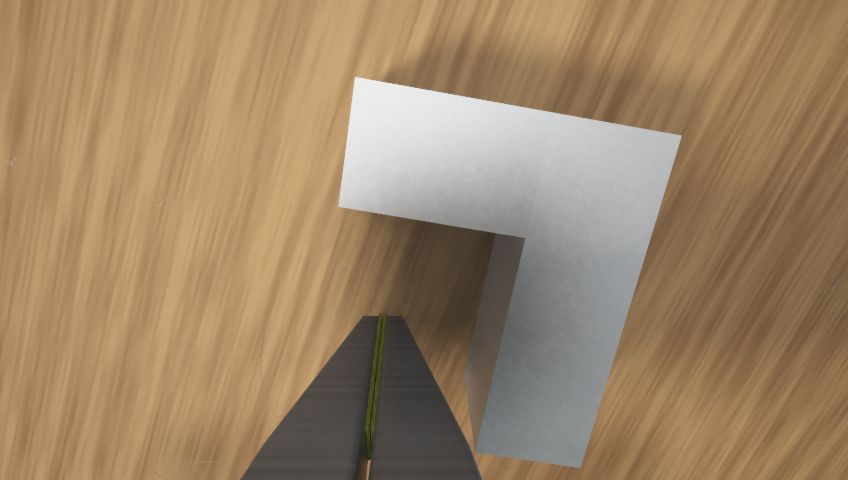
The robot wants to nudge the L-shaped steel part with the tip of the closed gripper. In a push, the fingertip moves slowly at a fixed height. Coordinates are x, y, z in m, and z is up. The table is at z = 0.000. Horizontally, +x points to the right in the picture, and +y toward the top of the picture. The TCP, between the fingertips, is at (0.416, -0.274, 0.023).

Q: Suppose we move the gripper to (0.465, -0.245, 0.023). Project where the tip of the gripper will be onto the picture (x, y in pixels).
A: (596, 208)

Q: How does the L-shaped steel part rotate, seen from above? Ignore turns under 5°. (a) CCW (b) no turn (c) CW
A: a

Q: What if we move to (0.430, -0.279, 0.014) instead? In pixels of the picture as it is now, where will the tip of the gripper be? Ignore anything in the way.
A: (440, 328)

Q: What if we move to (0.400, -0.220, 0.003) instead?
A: (320, 96)
